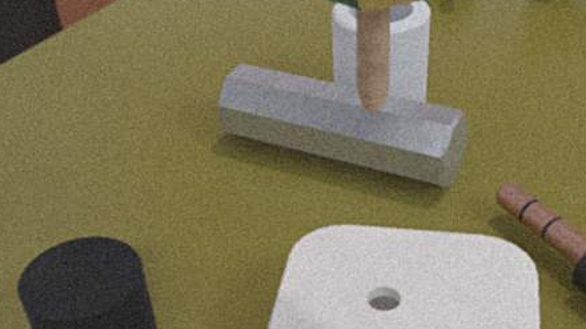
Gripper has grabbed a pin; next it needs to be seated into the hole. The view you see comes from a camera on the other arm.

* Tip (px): (372, 105)
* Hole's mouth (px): (384, 298)
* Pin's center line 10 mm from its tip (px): (373, 46)
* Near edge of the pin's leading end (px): (372, 111)
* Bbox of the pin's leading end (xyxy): [362, 100, 383, 111]
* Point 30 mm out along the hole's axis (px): (386, 165)
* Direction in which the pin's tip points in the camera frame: [0.04, 0.74, 0.67]
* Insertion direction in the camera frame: [0.04, 0.74, 0.67]
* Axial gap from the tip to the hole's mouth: 40.3 mm
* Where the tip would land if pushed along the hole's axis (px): (371, 293)
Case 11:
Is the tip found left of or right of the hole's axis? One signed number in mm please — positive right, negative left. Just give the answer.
-2.3
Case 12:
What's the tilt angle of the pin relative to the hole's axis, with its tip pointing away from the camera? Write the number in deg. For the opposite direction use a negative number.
0
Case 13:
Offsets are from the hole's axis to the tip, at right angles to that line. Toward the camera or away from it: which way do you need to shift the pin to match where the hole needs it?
Toward
